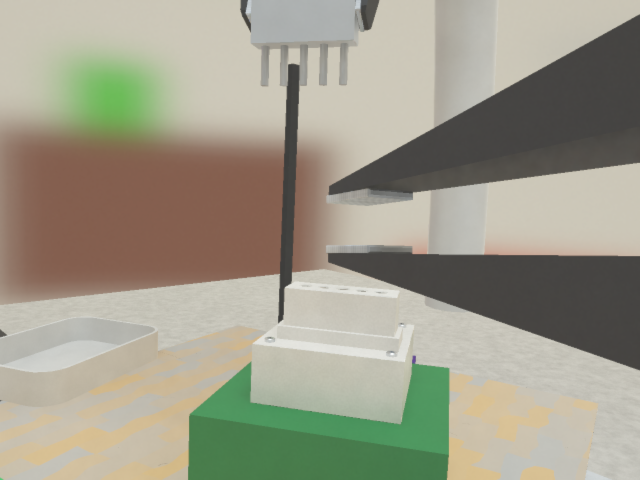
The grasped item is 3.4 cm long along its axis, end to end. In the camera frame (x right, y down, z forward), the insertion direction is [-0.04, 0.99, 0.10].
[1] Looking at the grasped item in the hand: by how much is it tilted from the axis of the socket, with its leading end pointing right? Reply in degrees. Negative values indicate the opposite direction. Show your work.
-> Leading end at (303,85)
30 mm back along its center line: (305,5)
If it were straight, that would be at (306,5)
The difference has a component of 1.0 px left
At about 2.59 px/mm, that's 1.0 / 2.59 = 0.4 mm
Its upper end leans asin(0.4 / 30) = 1° that way, so its leading end points right
Answer: 1
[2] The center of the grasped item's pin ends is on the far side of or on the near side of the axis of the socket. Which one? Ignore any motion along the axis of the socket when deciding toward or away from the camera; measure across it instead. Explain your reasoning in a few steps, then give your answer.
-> Leading end at (303,85), socket at (342,288)
Gap along the axis ≈ 81.3 mm
Pushed straight in, it lands at (294,289)
Its miss has a component of 2.7 px to the near side
Scale that way ≈ 0.47 px/mm
Offset = 2.7 / 0.47 = 5.7 mm
Answer: Near side
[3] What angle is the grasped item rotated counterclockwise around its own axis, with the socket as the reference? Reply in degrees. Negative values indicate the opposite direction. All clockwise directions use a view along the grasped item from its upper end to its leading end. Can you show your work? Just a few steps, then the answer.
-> Across its leading end, its midline runs from (261,85) to (346,84)
Matched to the socket, that would run from (260,85) to (346,84)
So it's rolled about 1° clockwise
Answer: -1
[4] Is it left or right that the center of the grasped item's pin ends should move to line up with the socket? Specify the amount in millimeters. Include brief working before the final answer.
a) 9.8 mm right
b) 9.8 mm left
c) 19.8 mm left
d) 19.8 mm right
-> Leading end at (303,85), socket at (342,288)
Gap along the axis ≈ 81.3 mm
Pushed straight in, it lands at (294,289)
Its miss has a component of 47.9 px left
Scale that way ≈ 2.42 px/mm
Offset = 47.9 / 2.42 = 19.8 mm
Answer: d
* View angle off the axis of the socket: 79°
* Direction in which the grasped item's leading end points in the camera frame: [-0.03, 0.99, 0.10]
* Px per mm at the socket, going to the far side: 0.5
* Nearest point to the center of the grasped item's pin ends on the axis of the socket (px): (352,90)
